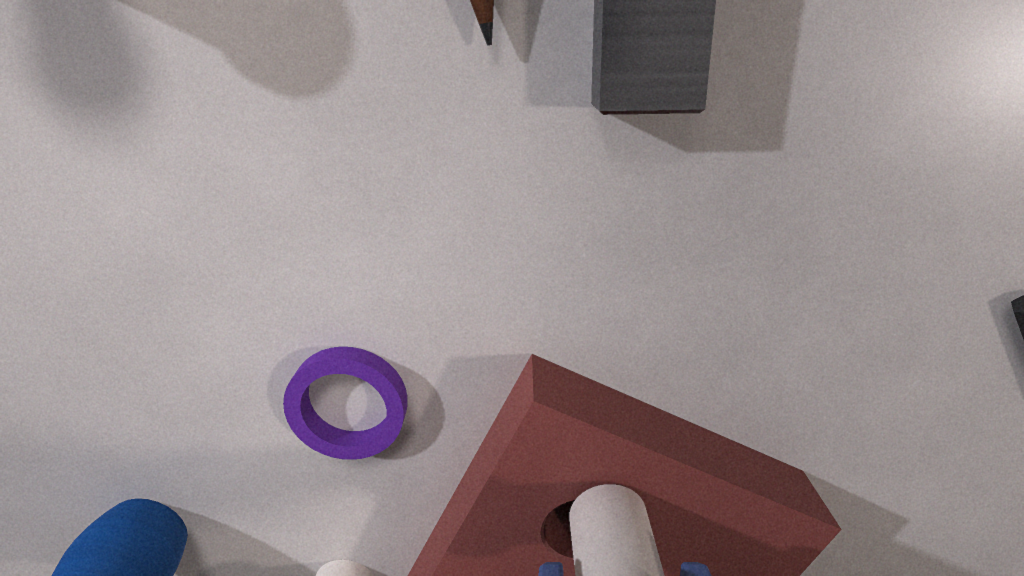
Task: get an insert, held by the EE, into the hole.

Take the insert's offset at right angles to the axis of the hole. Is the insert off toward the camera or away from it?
toward

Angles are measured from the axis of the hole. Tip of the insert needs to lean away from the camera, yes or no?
No

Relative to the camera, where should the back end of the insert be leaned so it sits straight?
Away from the camera

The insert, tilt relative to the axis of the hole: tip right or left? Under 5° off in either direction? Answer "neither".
neither

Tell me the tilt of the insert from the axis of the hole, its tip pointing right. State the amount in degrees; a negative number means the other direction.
0

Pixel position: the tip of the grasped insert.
(607, 515)

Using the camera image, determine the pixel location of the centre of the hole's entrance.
(582, 532)

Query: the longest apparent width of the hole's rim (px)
77

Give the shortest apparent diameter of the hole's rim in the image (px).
59

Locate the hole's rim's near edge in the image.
(577, 502)

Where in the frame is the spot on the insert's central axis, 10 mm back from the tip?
(614, 551)

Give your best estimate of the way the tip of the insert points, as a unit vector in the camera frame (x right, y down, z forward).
[0.00, -0.36, 0.93]

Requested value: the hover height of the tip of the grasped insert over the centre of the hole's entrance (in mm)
1.4

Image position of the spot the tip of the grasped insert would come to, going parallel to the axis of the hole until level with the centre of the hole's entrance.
(606, 510)

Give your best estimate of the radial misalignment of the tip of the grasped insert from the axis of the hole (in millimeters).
7.7
